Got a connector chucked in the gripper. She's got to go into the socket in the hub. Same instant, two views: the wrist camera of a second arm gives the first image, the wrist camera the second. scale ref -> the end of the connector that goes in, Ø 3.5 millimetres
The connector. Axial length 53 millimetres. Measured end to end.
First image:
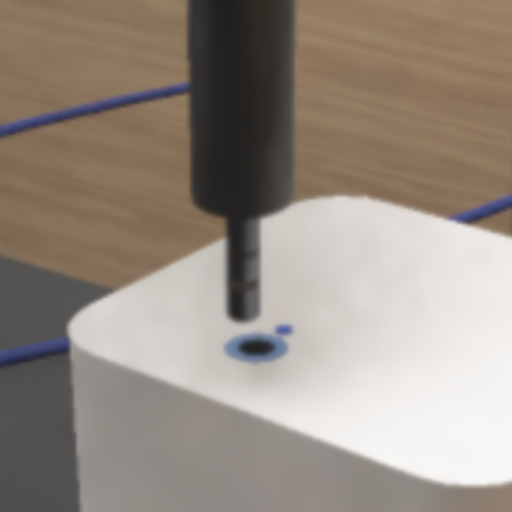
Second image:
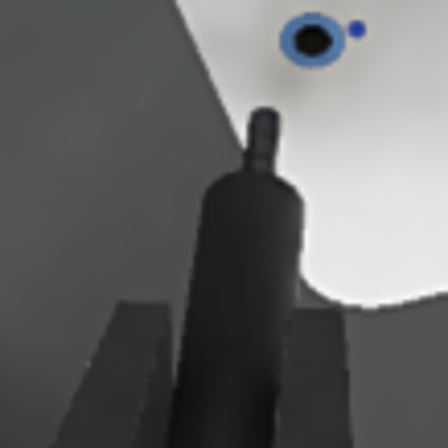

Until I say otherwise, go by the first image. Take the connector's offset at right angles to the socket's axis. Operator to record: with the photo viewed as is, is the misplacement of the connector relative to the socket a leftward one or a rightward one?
Leftward
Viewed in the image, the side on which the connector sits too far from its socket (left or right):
Left
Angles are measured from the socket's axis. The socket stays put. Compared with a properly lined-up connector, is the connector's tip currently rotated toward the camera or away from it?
The tip is rotated 5° away from the camera.
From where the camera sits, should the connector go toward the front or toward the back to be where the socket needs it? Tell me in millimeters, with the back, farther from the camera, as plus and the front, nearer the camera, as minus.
+6.6 mm
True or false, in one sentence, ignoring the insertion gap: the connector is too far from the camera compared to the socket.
False, it is not too far from the camera.
